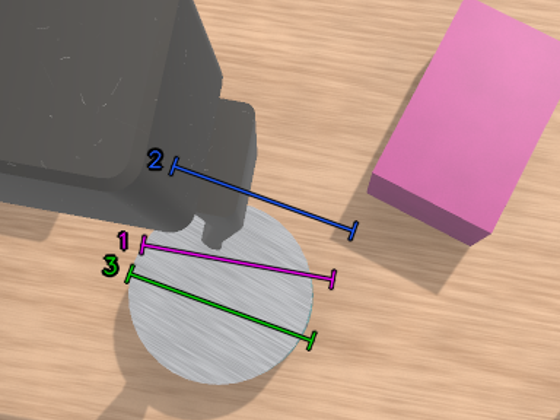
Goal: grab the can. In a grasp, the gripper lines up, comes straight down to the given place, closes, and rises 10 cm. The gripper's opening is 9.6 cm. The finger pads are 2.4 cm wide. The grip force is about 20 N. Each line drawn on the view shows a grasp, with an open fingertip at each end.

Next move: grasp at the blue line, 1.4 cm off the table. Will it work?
No
